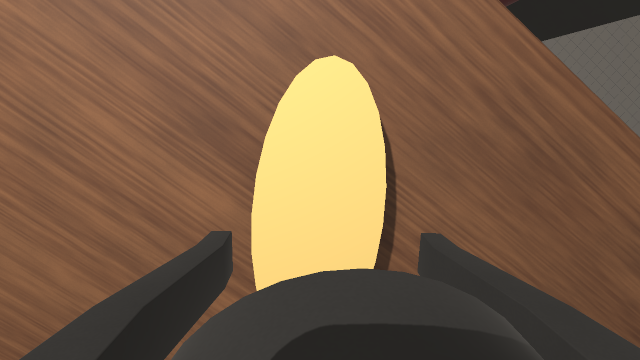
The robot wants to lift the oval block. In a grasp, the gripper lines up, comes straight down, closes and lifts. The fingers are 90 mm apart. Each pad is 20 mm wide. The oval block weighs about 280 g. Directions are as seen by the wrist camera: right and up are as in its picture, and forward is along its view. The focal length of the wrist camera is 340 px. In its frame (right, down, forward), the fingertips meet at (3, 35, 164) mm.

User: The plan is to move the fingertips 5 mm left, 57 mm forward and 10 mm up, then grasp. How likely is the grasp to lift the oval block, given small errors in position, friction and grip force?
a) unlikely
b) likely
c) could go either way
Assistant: b
